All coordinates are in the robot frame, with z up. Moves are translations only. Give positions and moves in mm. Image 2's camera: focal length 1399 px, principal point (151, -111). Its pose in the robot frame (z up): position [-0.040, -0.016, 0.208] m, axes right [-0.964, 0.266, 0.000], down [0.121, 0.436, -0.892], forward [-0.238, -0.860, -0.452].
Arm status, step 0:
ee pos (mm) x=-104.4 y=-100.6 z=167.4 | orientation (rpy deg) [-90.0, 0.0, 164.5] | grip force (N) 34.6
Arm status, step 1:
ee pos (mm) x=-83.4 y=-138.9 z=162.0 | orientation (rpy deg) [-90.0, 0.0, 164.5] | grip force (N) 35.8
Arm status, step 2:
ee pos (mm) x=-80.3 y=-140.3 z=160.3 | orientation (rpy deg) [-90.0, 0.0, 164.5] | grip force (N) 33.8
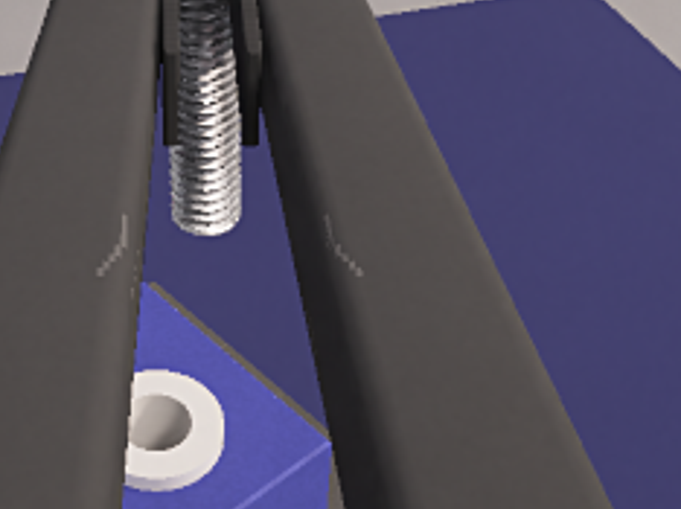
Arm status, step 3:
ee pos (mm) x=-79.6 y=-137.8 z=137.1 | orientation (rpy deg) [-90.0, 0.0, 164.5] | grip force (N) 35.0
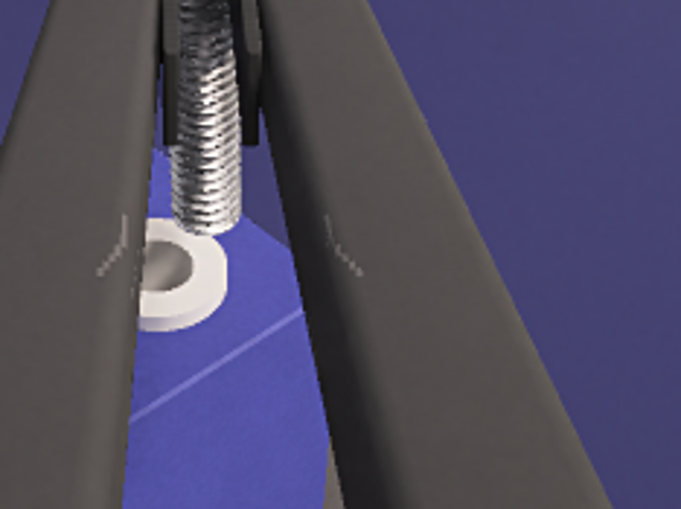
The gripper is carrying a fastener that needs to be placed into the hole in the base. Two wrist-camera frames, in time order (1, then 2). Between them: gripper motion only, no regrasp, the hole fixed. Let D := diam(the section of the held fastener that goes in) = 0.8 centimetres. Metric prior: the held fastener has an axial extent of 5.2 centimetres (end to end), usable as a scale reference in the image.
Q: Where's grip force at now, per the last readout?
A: 35.0 N

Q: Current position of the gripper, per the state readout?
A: x=-79.6 y=-137.8 z=137.1

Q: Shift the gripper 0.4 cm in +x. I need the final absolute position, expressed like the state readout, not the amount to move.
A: x=-75.6 y=-137.8 z=137.1

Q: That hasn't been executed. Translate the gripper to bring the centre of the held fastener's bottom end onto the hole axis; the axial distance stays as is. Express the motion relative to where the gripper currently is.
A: x=4.4 y=-5.2 z=0.0
